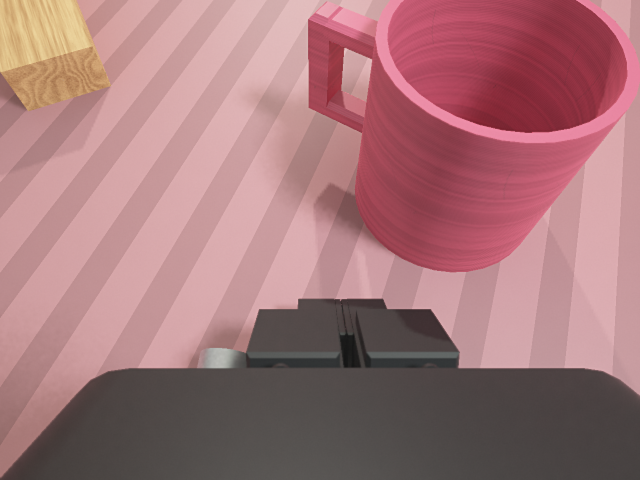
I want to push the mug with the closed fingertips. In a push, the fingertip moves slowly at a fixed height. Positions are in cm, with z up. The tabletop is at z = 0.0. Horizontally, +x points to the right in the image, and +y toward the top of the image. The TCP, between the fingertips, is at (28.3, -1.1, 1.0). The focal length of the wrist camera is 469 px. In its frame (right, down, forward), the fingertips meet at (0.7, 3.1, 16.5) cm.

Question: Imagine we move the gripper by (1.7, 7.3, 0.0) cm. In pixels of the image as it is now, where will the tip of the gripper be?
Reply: (375, 163)

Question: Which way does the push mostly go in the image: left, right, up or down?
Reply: up

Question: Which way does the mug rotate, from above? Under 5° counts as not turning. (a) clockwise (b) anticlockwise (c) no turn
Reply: a
